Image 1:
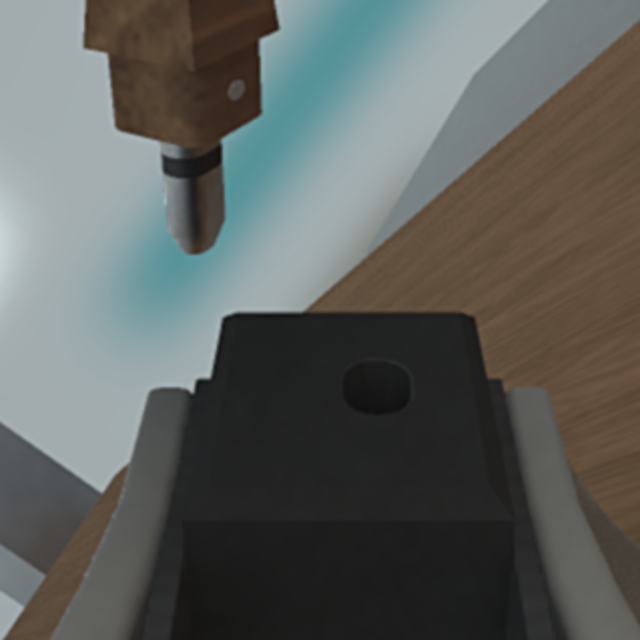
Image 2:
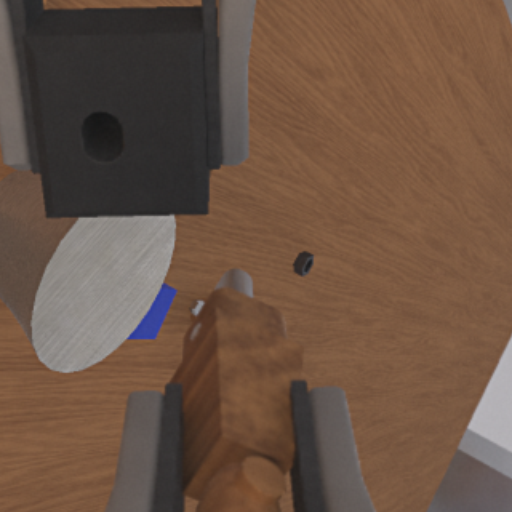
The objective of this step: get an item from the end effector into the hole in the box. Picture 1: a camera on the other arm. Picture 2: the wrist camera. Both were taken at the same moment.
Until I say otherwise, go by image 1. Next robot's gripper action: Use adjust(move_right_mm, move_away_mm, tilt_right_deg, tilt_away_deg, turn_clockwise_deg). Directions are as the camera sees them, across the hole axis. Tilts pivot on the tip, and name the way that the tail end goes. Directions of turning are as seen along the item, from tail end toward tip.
adjust(18.8, -28.4, 0, 0, -29)

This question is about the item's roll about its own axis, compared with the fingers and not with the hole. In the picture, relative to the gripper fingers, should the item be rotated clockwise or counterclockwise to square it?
It should be rotated counterclockwise.

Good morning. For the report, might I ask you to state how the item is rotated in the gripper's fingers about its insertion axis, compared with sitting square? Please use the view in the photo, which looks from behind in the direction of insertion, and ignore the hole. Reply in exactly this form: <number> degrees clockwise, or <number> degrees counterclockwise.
29 degrees clockwise
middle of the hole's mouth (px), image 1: [376, 385]
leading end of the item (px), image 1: [198, 246]
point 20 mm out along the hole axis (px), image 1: [379, 203]
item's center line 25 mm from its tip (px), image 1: [184, 47]
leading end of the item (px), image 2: [232, 278]
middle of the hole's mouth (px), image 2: [102, 137]
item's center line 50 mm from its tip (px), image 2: [237, 482]
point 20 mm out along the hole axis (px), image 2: [84, 188]
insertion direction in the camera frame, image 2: [-0.01, -0.44, 0.90]
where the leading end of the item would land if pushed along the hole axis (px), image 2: [232, 276]
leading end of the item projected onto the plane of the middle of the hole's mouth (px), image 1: [198, 251]
